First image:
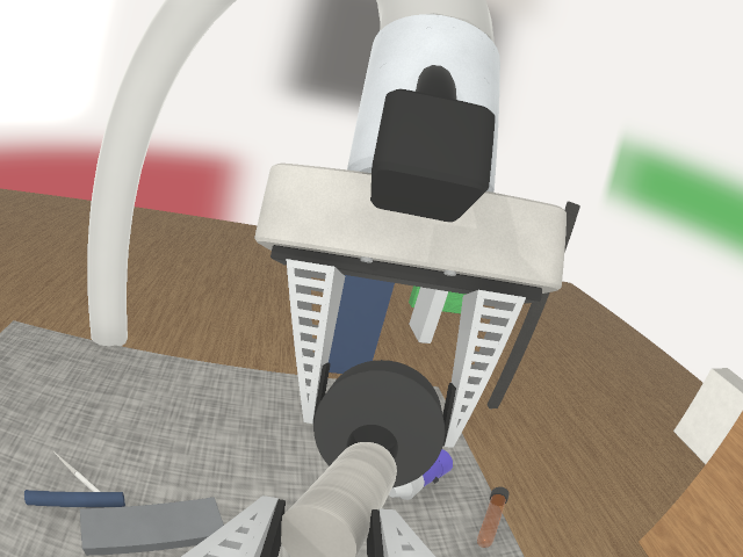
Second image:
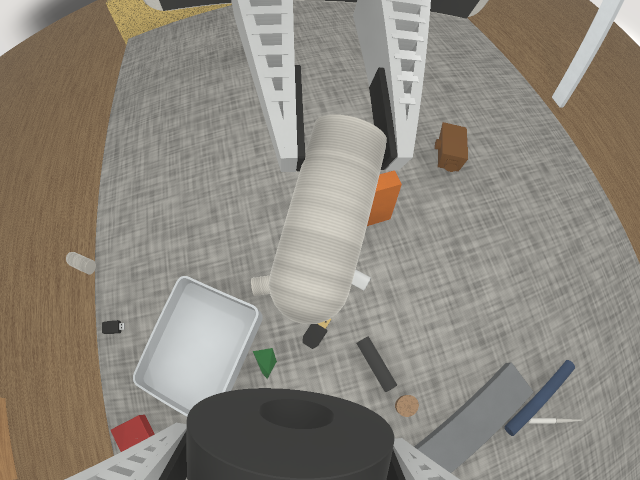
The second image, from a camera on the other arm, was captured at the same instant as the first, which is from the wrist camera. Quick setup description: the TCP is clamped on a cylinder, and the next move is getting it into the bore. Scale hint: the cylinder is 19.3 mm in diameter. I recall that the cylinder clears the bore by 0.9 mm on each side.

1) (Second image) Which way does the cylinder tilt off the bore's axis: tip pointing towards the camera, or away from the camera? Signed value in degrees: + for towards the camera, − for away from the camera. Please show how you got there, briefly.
If it were straight, the cylinder would be seen about 82° from end-on
It's seen about 82° from end-on
Its rear end leans 82 - 82 = 0°
So: 0
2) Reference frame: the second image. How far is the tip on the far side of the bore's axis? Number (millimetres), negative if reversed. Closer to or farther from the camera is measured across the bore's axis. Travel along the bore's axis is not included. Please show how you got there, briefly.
The second image: tip at x=298, y=321, bore at x=296, y=412
The first image: tip at x=373, y=459, bore at x=372, y=447
Let g be the gap along the axis, d the offset away from the second image's camera, and s the offset to the right in the second image
s ≈ -1.8 mm
In the second image it looks 21.6 mm out along the axis: 0.92 g + 0.4 d = 21.6
In the first image it looks 3.8 mm out along the axis: 0.44 g + 0.9 d + 0.02 s = 3.8
Solving: g = 27.5 mm, d = -9.2 mm
So: -9.2
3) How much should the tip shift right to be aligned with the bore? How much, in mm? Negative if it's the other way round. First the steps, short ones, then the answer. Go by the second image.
Tip at x=298, y=321, bore at x=296, y=412
Gap along the axis ≈ 27.7 mm
Pushed straight in, it lands at x=288, y=426
Its miss has a component of 6.7 px left
Scale that way ≈ 3.78 px/mm
Offset = 6.7 / 3.78 = 1.8 mm
So: 1.8
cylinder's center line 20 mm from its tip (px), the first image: x=355, y=486
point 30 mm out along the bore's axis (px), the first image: x=362, y=484
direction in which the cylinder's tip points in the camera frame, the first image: [0.30, 0.03, 0.95]
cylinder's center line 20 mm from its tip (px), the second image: x=321, y=241
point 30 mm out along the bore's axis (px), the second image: x=307, y=309
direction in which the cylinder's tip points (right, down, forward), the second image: [-0.27, 0.96, -0.11]
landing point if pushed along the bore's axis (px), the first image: x=380, y=428
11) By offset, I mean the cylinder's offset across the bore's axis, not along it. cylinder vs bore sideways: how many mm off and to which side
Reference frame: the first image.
1.6 mm, right
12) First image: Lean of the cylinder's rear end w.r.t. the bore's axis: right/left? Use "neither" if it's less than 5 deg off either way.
left
